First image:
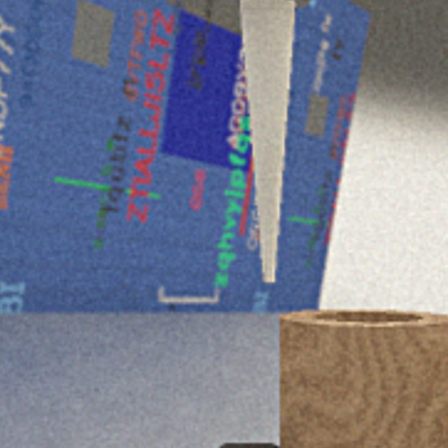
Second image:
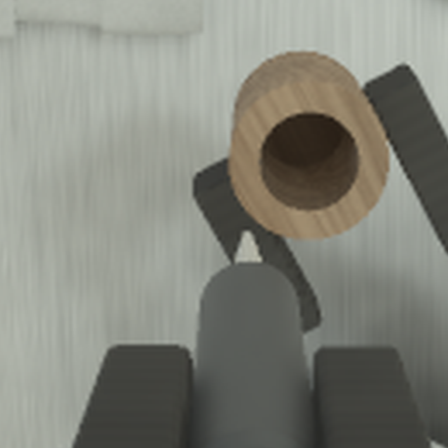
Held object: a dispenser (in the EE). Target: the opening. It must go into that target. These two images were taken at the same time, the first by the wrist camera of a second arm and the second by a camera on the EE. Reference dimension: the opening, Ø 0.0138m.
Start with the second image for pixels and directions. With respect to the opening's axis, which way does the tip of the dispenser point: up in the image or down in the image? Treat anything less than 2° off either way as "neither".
neither

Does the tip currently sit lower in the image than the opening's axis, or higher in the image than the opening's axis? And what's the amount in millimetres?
Lower, 9.3 mm

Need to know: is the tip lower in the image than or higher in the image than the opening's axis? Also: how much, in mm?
Lower, 9.3 mm
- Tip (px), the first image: (269,281)
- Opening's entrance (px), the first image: (367,316)
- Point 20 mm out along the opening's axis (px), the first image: (369,151)
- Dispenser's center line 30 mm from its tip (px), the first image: (267,15)
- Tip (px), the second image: (247,235)
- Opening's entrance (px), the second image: (309,162)
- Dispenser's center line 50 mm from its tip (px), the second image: (250,362)
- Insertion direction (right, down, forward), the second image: [0.00, -0.29, 0.96]
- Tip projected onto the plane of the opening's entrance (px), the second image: (247,228)
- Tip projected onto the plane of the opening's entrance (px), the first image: (269,319)

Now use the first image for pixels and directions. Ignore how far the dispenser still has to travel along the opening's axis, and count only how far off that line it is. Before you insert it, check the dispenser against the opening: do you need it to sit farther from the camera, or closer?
Farther

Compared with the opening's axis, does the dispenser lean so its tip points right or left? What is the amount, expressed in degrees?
Left, 0.3°

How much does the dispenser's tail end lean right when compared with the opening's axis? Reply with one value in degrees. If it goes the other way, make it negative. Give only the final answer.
0.3

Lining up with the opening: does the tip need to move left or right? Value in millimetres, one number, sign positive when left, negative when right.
-12.1
